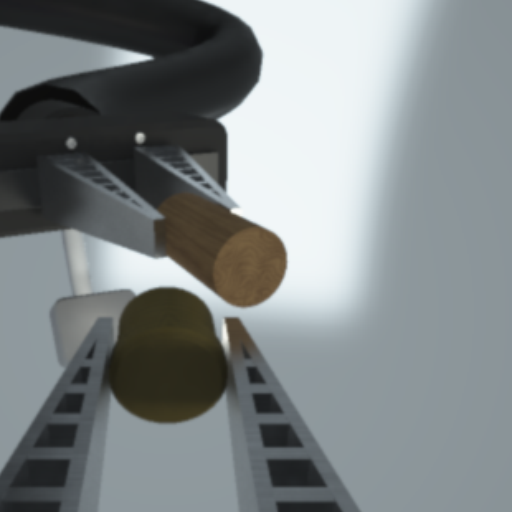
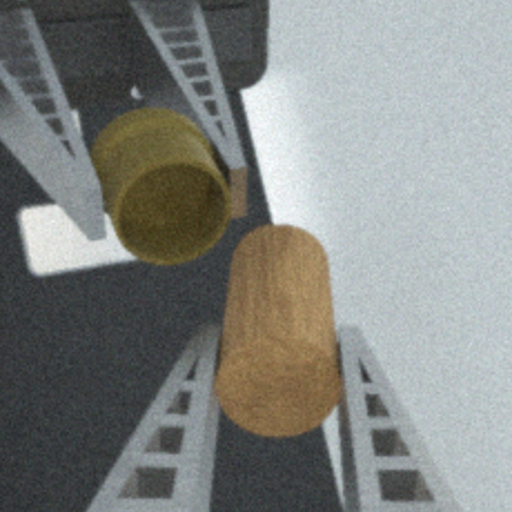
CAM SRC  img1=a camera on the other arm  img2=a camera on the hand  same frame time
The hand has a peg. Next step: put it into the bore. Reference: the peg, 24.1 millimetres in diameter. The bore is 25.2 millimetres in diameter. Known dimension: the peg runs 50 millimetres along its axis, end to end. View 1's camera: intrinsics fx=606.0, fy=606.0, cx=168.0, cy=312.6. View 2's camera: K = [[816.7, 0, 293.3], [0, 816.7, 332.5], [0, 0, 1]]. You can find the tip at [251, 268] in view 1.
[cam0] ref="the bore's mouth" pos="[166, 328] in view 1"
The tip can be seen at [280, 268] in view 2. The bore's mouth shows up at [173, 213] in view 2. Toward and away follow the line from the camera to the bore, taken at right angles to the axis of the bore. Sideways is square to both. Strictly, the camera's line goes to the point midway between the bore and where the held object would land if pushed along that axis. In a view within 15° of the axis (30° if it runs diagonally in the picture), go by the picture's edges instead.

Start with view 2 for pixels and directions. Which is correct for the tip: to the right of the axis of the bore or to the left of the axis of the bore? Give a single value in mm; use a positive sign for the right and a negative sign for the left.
15.9
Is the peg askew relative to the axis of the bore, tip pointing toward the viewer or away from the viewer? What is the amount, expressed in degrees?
15° away
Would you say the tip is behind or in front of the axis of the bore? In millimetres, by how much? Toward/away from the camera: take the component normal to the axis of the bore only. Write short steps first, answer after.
Tip at [280, 268], bore at [173, 213]
Gap along the axis ≈ 5.7 mm
Pushed straight in, it lands at [272, 255]
Its miss has a component of 84.3 px away from the viewer
Scale that way ≈ 3.41 px/mm
Offset = 84.3 / 3.41 = 24.7 mm
So: 24.7 mm behind
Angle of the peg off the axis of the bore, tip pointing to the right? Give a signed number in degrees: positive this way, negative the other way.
15
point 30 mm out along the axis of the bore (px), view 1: [164, 280]
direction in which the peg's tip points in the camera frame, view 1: [0.37, 0.36, -0.86]
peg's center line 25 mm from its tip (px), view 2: [279, 320]
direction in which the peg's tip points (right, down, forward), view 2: [-0.01, -0.53, 0.85]
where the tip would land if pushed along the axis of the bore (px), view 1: [254, 277]
